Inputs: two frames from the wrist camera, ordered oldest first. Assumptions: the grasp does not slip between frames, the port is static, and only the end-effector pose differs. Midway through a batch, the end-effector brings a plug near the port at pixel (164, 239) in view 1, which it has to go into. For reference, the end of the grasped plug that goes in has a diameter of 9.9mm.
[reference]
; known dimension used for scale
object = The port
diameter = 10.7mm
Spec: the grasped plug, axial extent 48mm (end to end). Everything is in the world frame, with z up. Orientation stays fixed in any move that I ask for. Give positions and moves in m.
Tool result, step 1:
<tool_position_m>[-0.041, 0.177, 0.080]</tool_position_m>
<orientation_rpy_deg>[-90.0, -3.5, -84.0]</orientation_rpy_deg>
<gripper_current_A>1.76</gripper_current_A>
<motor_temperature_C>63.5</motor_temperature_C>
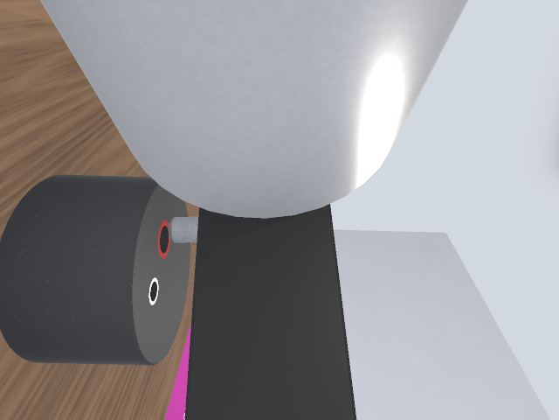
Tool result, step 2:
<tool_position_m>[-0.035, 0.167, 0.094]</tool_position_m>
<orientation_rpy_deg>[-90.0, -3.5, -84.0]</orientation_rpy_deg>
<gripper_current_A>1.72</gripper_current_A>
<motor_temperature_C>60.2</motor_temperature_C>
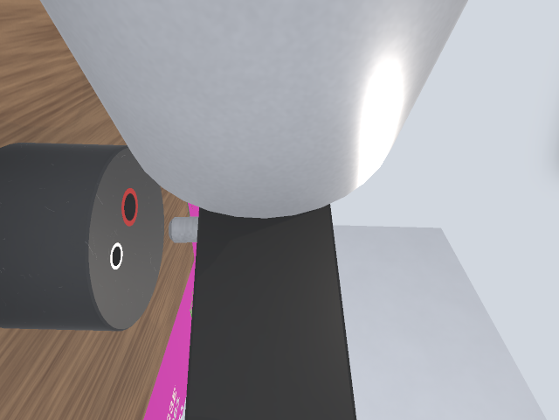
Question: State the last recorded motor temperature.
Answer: 60.2 C
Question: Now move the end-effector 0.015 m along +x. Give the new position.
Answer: [-0.020, 0.167, 0.094]
